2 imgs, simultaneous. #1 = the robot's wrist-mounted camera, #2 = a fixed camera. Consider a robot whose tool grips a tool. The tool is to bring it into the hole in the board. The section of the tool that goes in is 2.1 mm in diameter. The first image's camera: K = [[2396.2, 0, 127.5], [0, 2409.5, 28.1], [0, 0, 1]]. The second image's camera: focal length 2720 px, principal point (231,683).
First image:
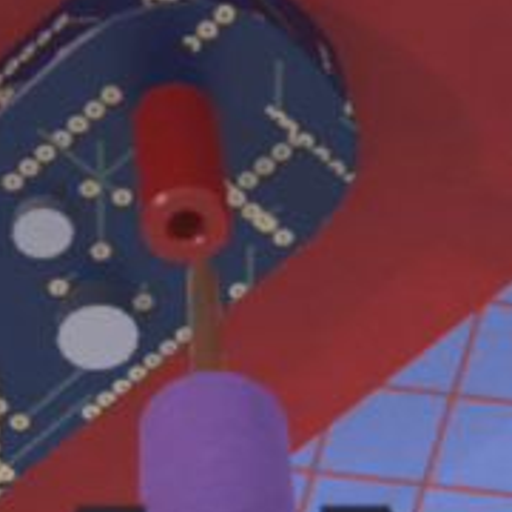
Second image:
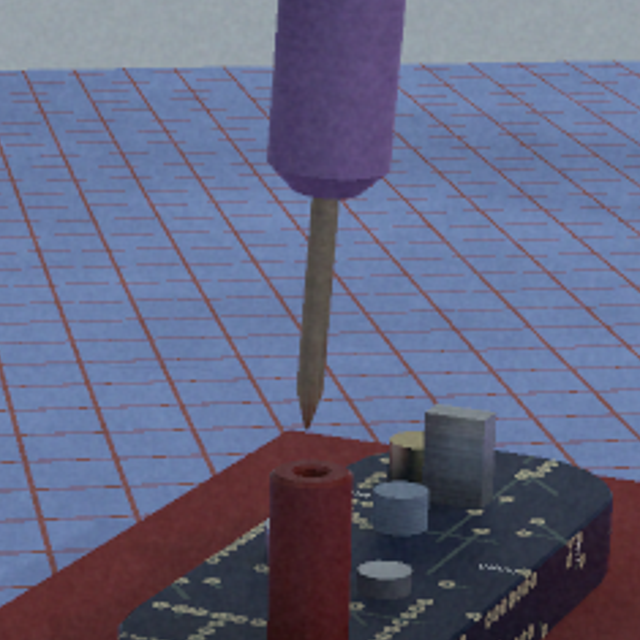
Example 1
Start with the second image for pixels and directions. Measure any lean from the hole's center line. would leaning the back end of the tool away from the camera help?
yes
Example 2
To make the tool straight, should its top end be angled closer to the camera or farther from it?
It should be angled farther from the camera.
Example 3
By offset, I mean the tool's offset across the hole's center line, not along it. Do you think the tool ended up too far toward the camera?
Yes
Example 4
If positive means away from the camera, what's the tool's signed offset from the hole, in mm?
-0.8 mm
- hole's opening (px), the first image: (187,228)
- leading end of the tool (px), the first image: (200,251)
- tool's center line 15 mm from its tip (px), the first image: (208,375)
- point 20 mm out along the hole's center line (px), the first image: (208,407)
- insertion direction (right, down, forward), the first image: [-0.05, -0.51, 0.86]
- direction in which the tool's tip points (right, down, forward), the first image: [-0.01, -0.45, 0.89]
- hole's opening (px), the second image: (311,471)
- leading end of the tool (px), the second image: (306,429)
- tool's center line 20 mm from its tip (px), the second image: (327,178)
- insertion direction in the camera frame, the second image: [-0.01, 0.93, 0.38]
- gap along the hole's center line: 3.7 mm
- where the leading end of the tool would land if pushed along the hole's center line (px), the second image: (305,473)
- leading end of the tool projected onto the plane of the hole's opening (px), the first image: (196,221)
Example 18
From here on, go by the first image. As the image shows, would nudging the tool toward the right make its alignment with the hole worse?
Yes
